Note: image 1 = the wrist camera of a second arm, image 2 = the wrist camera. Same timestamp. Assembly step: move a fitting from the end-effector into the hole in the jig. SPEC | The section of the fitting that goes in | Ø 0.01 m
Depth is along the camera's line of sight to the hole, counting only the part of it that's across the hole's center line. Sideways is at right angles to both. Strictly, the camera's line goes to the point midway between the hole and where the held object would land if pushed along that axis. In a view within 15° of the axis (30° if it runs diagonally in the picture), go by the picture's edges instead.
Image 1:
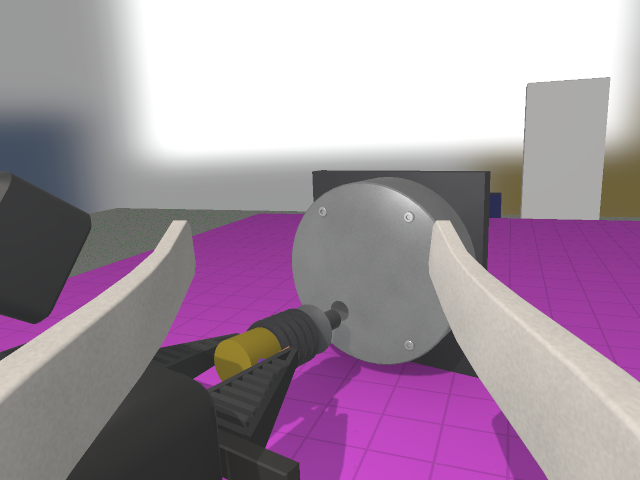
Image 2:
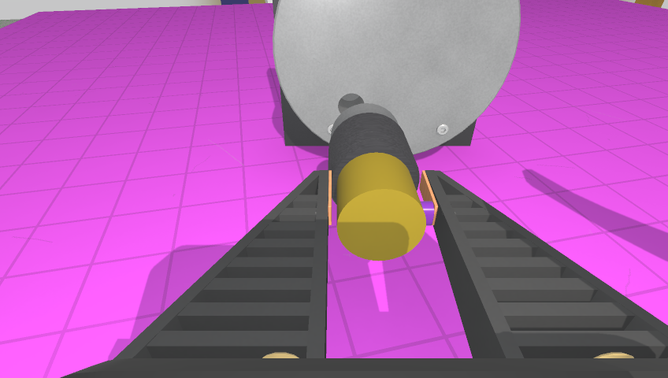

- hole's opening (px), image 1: [339, 310]
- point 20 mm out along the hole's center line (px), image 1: [318, 323]
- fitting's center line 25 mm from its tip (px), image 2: [366, 142]
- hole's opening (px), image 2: [351, 106]
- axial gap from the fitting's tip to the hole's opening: 12.2 mm
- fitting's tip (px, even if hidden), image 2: [361, 117]
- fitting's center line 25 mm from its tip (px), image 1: [304, 332]
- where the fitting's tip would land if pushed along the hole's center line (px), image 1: [345, 311]
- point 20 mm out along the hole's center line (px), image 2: [353, 126]
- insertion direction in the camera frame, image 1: [0.56, -0.19, 0.80]
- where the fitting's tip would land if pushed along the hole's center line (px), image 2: [360, 105]
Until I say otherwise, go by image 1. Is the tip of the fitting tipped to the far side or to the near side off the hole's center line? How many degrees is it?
far side, 2 degrees
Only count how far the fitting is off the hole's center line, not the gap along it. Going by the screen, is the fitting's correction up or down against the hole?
The correction is up on the screen.
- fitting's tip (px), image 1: [333, 318]
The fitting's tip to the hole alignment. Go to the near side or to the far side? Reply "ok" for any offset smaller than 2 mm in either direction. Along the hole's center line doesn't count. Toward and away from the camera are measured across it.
far side
